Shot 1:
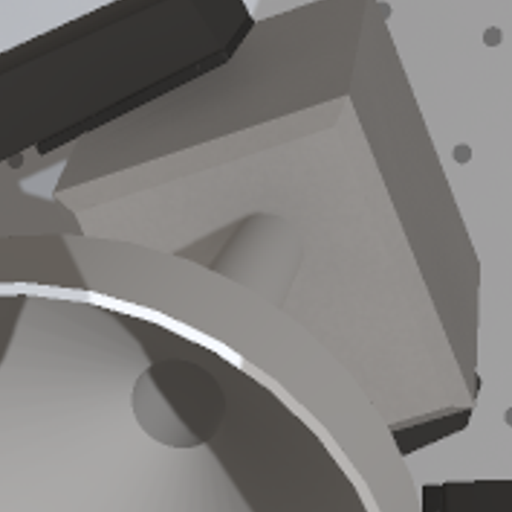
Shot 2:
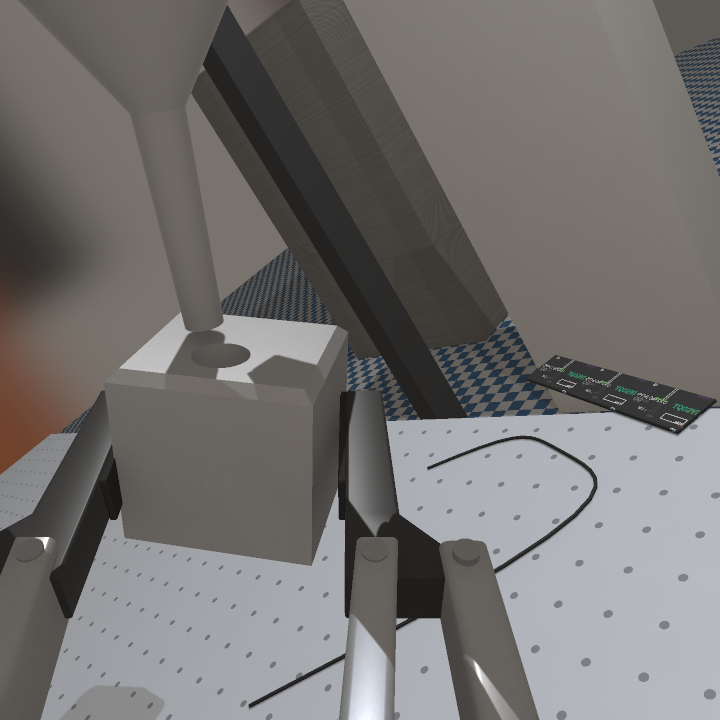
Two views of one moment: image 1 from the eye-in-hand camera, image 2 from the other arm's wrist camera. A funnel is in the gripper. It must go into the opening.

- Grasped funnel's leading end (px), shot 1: (266, 249)
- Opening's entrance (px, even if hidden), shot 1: (217, 315)
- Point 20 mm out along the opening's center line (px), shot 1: (192, 407)
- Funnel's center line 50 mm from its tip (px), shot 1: (158, 439)
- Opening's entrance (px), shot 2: (221, 355)
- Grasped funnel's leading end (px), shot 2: (204, 323)
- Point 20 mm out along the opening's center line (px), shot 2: (215, 256)
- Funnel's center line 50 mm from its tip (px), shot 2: (147, 64)
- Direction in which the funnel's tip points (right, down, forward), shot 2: [0.11, 0.90, 0.42]
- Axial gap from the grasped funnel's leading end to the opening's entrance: 2.4 mm
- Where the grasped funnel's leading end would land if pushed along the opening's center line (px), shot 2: (205, 334)
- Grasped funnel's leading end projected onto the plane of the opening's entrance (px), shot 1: (268, 239)
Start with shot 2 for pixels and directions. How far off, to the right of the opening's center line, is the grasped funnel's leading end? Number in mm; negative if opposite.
-2.9
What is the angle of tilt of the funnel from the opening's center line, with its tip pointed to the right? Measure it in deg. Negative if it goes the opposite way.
8
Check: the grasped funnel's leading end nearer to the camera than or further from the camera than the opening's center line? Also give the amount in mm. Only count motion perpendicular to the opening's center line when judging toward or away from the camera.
Further, 10.6 mm
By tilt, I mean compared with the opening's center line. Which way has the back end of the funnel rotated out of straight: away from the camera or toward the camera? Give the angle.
Away from the camera, 2°
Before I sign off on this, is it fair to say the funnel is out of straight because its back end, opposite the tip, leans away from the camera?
Yes
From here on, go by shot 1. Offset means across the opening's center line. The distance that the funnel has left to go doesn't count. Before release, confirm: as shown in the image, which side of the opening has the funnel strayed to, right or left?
Right
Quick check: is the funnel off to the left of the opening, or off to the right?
It's off to the right.
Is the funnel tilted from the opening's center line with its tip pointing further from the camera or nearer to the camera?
Further
